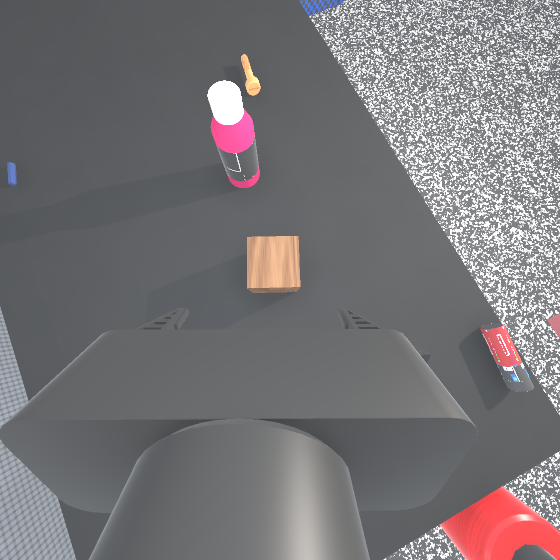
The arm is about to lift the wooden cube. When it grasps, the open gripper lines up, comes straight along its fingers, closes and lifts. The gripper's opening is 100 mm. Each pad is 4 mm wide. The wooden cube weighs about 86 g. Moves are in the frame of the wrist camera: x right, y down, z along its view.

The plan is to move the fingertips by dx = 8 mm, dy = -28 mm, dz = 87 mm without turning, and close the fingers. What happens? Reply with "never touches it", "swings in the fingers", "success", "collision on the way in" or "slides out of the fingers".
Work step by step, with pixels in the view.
Open fingertips: (230, 272) and (323, 272)
Their height above the table: 34 mm
Way in: clear.
The fingers overlap it by 24 mm from their tips.
Width at the pads: 52 mm
Once gripped, the pads press on it head-on.
Weight: about 86 g
Center of mass: (273, 266)
The pads can hold that.
Answer: success
